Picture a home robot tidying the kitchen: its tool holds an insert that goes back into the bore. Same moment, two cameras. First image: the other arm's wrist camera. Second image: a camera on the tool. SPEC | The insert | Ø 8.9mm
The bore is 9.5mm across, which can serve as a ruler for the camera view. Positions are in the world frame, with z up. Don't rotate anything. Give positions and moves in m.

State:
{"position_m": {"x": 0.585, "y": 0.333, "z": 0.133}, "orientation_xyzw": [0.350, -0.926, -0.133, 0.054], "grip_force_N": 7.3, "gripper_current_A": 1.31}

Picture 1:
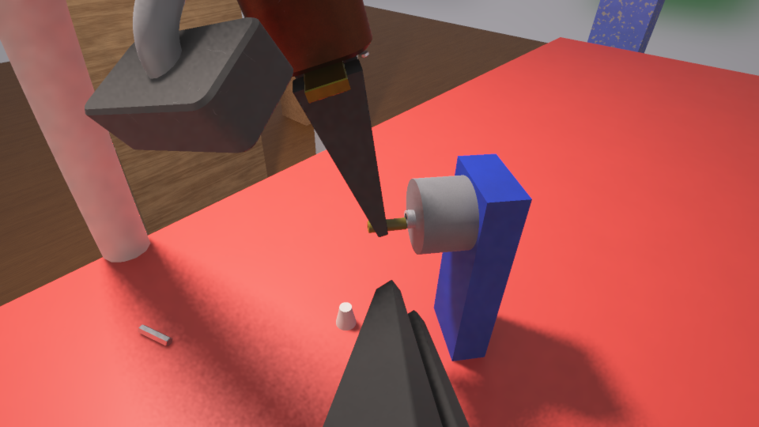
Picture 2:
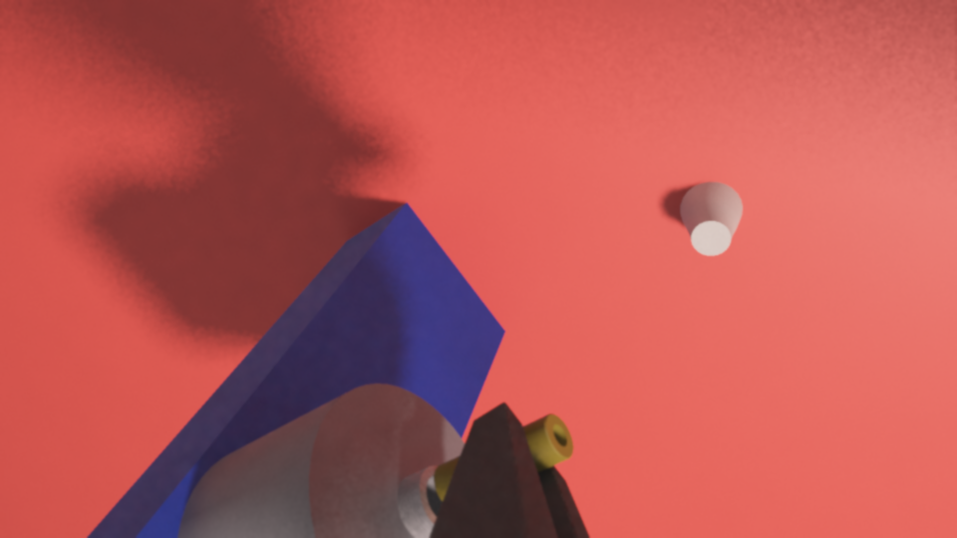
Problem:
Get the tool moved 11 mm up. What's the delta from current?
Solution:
{"x": 0.000, "y": 0.000, "z": 0.011}
